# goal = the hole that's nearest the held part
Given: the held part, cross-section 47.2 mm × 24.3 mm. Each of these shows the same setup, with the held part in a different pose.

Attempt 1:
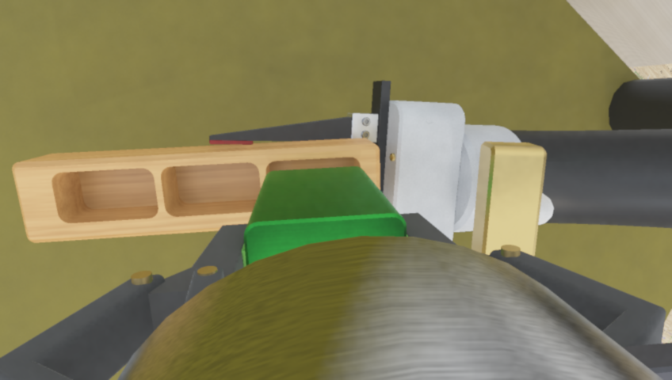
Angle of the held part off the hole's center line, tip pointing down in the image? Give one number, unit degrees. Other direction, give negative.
0

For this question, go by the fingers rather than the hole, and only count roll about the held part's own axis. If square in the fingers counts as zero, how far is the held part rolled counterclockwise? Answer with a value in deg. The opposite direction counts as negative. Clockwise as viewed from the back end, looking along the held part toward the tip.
0

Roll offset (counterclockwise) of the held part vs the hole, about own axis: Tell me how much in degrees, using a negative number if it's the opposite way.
0

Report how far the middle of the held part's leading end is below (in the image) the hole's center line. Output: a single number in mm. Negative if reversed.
0

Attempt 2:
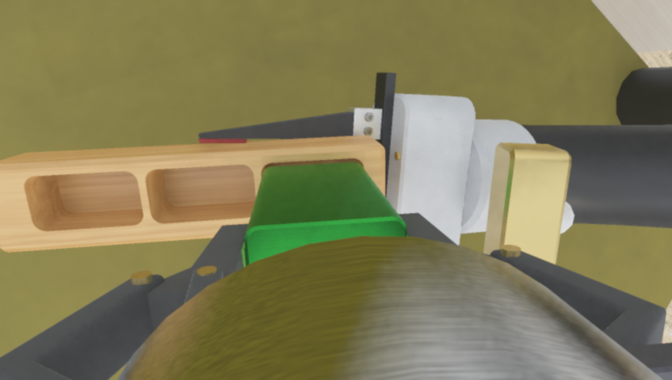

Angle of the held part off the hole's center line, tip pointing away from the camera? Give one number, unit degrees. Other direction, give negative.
0

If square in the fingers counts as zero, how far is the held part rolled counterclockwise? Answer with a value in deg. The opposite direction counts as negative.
0

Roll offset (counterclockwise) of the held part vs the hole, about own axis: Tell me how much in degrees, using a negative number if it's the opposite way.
0

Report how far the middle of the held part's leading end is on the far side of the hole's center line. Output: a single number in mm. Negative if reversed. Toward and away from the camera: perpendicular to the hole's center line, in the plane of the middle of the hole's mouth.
0

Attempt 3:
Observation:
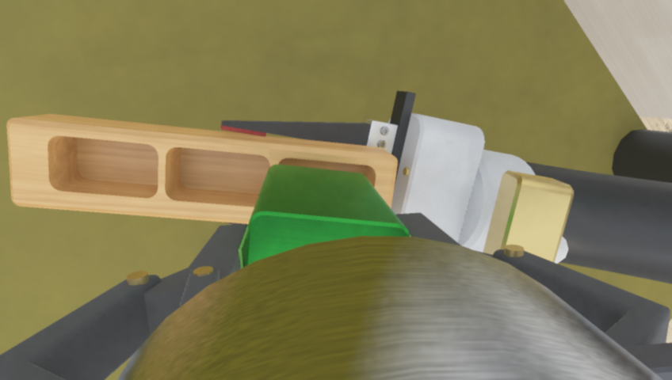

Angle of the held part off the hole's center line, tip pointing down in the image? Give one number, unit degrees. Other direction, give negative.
0

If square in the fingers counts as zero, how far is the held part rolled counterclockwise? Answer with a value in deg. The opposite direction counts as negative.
-9

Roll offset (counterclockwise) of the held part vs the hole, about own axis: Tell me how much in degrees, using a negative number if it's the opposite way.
-1

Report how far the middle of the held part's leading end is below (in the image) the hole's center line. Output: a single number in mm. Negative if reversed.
0

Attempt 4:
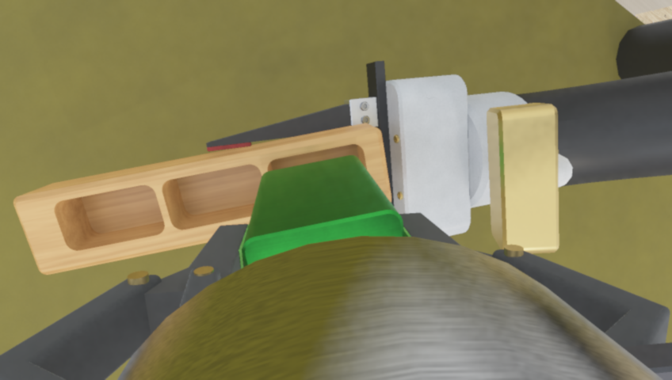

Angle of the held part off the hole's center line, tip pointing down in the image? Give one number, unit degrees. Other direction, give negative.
-3

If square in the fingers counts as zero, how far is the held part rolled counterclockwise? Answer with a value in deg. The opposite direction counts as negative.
8

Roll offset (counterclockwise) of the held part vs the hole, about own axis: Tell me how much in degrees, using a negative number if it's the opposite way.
0

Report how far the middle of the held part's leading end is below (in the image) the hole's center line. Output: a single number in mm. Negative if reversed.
2

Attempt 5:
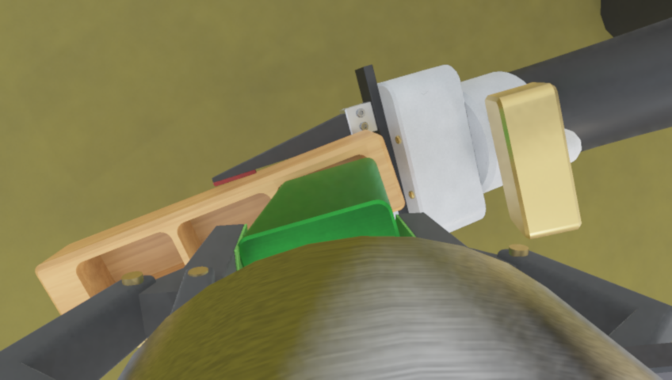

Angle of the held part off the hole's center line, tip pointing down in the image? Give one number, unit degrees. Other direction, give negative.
-1

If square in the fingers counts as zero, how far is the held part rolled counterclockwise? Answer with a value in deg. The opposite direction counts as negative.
15

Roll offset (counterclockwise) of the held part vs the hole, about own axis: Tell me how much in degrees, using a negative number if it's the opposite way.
-3

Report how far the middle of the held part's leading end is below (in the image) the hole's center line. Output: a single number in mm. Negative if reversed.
-3

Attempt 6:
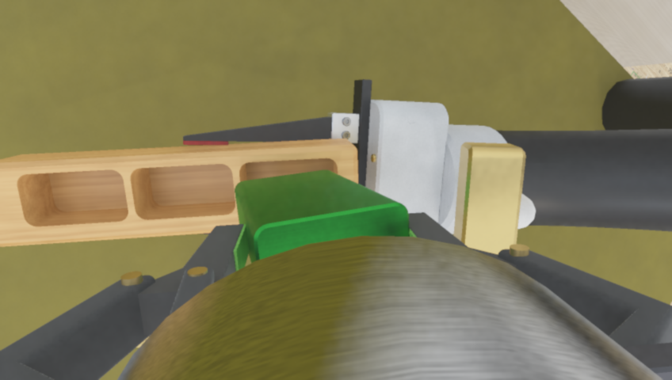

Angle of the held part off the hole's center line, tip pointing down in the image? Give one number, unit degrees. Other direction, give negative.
3

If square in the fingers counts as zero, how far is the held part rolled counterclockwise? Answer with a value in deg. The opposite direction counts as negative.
3

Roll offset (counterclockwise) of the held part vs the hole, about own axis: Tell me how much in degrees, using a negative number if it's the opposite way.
3

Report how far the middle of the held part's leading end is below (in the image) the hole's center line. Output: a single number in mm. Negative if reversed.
3

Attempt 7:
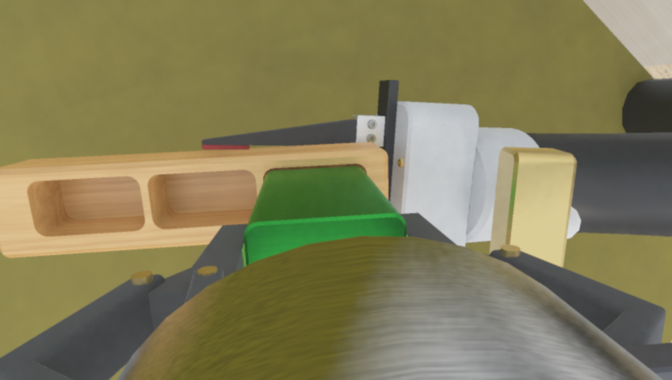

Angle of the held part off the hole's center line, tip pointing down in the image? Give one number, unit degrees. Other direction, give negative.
0

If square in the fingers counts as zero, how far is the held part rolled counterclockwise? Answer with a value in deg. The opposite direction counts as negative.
0

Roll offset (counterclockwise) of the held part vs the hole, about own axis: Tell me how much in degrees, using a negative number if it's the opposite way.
0

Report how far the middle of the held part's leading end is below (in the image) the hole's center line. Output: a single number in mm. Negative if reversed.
0
